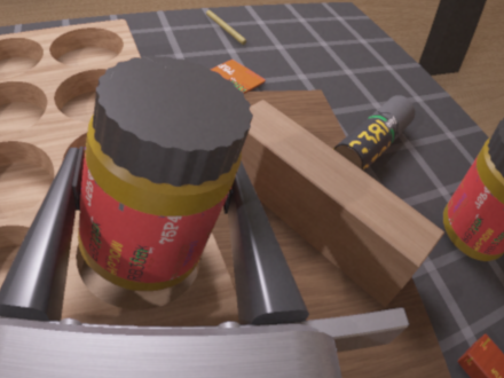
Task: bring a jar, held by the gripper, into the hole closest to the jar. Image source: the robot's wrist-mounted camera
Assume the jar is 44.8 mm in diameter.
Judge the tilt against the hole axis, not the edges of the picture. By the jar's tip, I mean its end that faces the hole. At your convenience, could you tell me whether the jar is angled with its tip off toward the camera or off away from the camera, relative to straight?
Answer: Toward
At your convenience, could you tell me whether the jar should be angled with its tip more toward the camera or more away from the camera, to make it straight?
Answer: Away
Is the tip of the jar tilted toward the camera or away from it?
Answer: toward
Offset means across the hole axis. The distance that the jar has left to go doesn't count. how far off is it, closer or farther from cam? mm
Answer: farther, 1.1 mm
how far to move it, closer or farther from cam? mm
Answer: closer, 1.1 mm
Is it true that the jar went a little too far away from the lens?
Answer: Yes
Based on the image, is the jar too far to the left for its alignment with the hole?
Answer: No
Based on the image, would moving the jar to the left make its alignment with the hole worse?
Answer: No
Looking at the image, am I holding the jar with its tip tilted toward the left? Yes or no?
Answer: Yes
